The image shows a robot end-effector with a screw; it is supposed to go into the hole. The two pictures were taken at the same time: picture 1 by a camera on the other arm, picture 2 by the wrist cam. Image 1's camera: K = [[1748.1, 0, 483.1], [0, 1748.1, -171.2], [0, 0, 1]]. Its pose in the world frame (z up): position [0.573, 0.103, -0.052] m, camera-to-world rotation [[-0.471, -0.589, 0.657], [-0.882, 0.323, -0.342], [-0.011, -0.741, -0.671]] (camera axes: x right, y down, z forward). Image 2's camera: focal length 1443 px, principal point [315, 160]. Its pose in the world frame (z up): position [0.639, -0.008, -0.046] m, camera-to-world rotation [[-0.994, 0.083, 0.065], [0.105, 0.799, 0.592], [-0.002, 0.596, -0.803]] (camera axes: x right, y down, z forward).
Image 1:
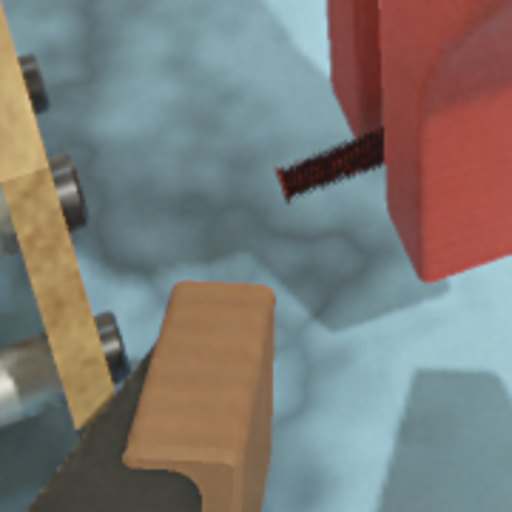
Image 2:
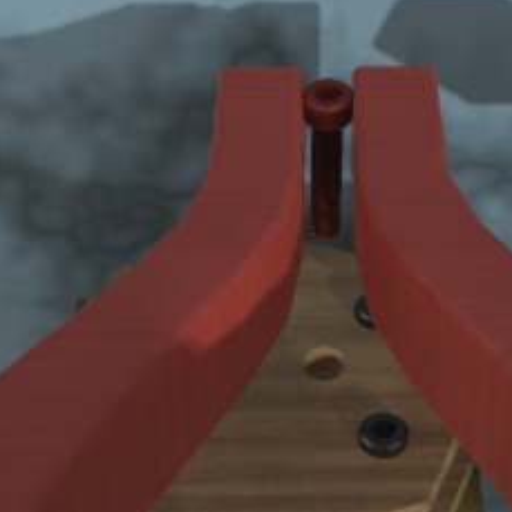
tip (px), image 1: [280, 185]
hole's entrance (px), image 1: [65, 225]
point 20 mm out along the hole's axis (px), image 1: [342, 132]
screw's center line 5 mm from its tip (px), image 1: [346, 160]
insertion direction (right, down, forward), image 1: [-0.92, 0.27, -0.28]
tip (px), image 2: [325, 229]
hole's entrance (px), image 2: [324, 363]
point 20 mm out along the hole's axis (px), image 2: [321, 210]
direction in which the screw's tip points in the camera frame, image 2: [-0.01, 0.74, 0.67]
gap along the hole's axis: 15.0 mm
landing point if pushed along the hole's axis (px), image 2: [327, 341]
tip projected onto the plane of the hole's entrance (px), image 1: [74, 256]
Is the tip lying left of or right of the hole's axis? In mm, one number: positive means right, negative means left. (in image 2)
0.3
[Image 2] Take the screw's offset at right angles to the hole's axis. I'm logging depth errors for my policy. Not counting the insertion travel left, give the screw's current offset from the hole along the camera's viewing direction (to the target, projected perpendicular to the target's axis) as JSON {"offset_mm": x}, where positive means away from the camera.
{"offset_mm": 3.3}
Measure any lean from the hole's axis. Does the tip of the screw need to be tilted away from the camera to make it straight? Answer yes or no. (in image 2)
no
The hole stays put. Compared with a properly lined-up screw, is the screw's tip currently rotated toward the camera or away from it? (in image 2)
The tip is rotated 5° away from the camera.
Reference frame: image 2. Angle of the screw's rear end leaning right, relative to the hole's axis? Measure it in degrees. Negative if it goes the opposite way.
1
